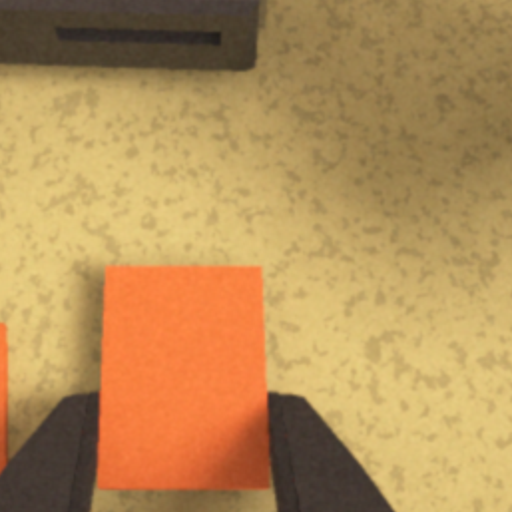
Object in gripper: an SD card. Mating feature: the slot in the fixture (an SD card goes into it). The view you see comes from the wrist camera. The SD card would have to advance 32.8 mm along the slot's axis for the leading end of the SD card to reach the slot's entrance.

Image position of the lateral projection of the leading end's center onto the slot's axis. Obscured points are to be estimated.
(120, 235)
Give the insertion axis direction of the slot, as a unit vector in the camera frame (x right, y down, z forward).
[0.06, -0.89, 0.45]
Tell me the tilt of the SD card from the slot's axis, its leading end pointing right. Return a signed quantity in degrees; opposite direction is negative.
-3
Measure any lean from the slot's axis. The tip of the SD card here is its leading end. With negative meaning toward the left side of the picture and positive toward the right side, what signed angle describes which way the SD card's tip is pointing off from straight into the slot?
-3°
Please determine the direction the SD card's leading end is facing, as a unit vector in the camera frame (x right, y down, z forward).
[0.00, -0.89, 0.46]
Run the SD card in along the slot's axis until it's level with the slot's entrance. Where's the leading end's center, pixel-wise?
(194, 80)
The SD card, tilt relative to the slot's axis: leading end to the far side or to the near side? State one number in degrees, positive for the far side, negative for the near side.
1
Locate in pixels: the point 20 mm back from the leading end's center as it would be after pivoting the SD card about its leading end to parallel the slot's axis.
(176, 400)
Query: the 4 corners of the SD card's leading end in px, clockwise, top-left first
(105, 265), (261, 265), (260, 269), (106, 269)
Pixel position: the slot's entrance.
(138, 36)
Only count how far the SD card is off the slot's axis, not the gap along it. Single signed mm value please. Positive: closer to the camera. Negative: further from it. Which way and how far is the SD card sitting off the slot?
-13.2
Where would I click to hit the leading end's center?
(183, 267)
